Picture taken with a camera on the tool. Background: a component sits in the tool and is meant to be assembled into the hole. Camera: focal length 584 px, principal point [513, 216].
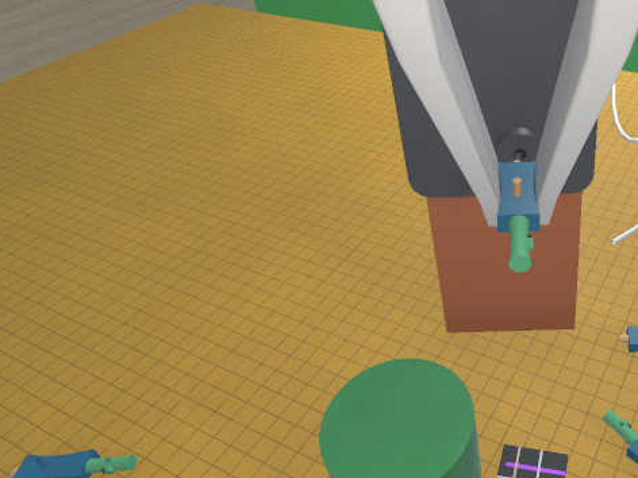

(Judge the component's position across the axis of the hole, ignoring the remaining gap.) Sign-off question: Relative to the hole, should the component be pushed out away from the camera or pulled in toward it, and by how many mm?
Out away from the camera, 1 mm
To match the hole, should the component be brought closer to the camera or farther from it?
Farther
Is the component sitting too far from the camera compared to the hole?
No
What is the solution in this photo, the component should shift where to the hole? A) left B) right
B
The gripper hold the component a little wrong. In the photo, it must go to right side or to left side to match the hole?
Right side
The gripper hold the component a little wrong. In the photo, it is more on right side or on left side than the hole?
Left side
